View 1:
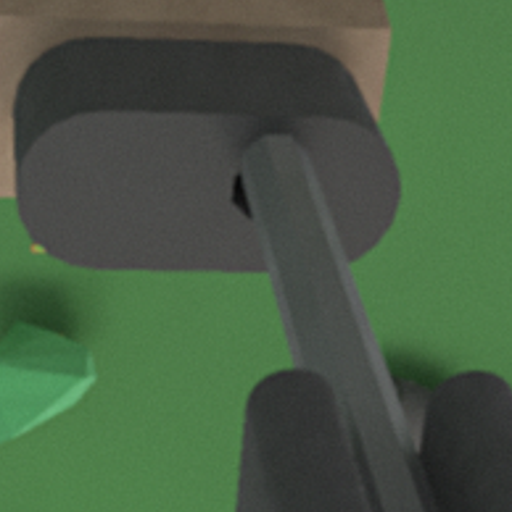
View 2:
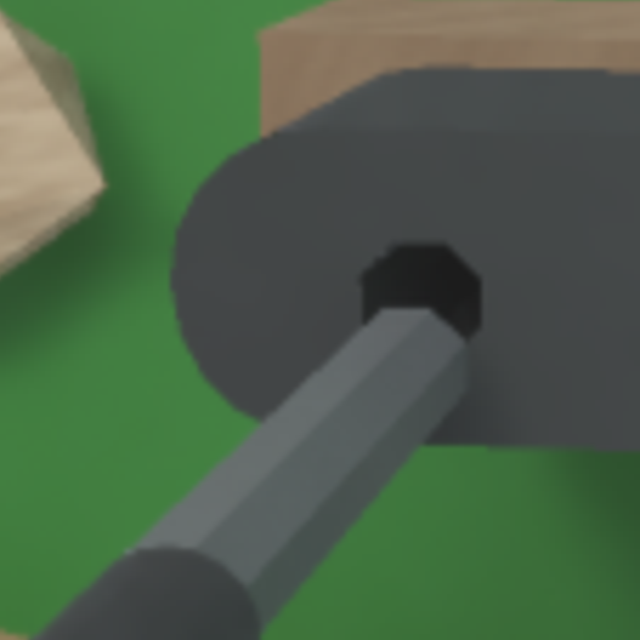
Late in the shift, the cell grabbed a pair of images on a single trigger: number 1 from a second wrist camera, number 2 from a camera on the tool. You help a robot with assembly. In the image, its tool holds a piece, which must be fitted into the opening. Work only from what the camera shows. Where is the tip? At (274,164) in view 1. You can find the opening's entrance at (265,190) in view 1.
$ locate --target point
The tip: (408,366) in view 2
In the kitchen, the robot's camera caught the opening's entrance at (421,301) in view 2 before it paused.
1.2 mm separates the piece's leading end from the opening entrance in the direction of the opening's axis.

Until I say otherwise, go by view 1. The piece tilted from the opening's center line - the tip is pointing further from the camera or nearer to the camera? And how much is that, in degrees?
Further, 1 deg
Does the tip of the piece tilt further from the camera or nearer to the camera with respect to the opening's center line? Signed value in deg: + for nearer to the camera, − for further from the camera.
-1
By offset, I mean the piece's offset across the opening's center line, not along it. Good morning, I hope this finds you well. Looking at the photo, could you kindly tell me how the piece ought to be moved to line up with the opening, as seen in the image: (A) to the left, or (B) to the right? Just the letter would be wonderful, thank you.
A
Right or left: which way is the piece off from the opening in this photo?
It's off to the right.
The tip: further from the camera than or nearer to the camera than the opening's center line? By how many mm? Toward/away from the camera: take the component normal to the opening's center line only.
Nearer, 3 mm
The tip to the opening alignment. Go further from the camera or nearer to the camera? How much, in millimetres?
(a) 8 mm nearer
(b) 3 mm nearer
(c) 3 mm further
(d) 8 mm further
c
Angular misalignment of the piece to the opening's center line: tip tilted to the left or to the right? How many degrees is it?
Right, 1 deg
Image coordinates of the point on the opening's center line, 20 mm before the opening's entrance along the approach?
(293,274)
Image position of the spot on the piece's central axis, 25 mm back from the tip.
(307,268)
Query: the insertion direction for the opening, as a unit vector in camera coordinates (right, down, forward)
[-0.09, -0.50, 0.86]
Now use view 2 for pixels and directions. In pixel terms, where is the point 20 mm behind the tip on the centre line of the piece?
(309,471)
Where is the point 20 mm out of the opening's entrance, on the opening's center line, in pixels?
(316,392)
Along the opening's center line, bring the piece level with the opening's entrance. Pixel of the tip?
(414,360)
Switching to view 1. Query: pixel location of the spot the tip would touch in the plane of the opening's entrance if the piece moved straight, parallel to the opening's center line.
(273,160)
